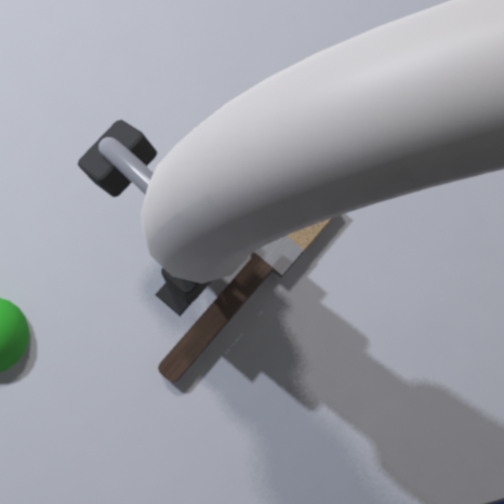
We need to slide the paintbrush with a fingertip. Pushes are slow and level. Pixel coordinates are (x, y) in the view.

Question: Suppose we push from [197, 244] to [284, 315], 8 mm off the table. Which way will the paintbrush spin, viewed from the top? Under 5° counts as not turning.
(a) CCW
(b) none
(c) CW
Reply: a
